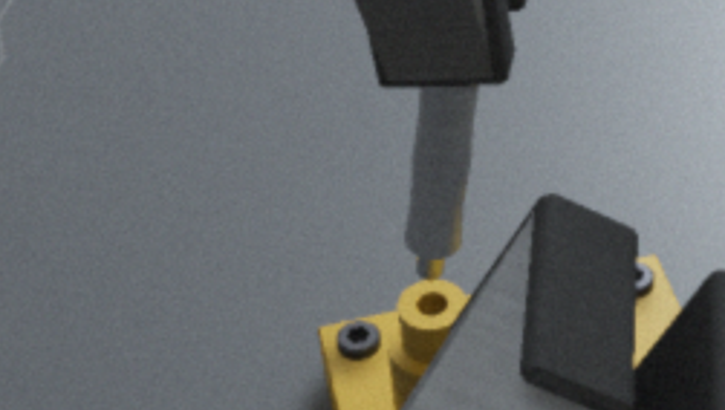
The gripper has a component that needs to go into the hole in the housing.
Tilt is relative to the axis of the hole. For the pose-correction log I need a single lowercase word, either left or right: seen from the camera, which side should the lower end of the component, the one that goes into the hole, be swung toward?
right
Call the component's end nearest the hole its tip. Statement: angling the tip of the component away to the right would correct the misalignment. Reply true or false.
true
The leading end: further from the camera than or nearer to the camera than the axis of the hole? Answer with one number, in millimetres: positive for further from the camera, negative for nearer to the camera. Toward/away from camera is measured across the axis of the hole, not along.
-3.7
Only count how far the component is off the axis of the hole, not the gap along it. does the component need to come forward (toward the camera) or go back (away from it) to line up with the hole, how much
back, 3.7 mm
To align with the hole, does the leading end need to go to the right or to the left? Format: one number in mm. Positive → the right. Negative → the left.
0.0
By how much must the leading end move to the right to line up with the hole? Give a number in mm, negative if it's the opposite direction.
0.0
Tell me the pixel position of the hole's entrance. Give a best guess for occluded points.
[431, 303]
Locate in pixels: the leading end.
[429, 273]
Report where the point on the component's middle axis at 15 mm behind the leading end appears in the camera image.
[438, 187]
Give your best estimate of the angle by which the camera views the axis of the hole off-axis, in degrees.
44.4°
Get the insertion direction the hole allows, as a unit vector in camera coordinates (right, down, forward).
[0.01, 0.80, 0.60]
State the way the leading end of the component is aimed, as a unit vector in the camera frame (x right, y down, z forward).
[-0.12, 0.80, 0.58]
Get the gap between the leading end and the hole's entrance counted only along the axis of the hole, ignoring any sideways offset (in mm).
9.5 mm
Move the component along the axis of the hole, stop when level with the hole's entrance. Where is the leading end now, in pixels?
[433, 323]
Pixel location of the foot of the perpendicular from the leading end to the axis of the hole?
[427, 253]
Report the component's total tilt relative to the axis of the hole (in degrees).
8.1°
